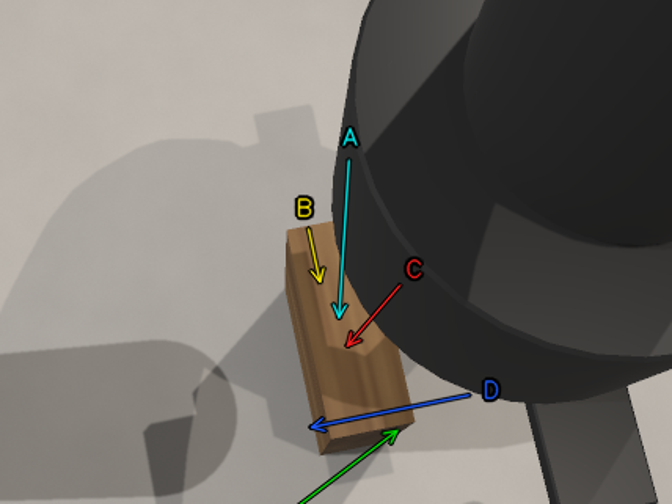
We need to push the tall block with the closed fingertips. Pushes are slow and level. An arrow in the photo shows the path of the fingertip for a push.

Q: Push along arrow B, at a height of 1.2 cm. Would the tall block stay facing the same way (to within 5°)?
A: Yes
